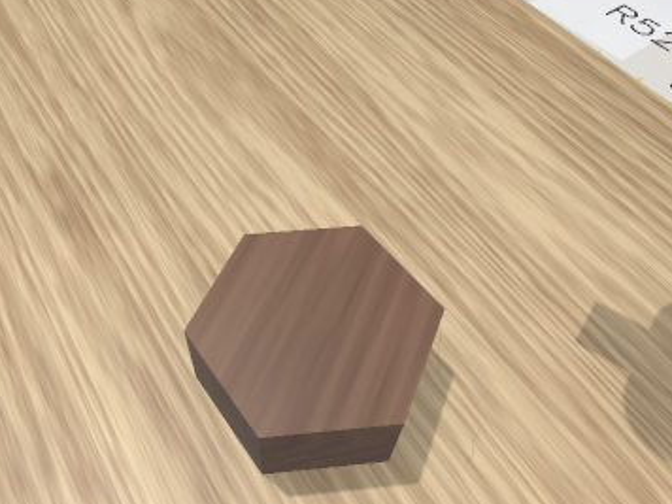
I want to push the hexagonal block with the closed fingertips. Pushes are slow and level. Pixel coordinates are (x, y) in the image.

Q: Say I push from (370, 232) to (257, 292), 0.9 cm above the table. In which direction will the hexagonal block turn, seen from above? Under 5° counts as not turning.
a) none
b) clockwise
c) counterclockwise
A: c
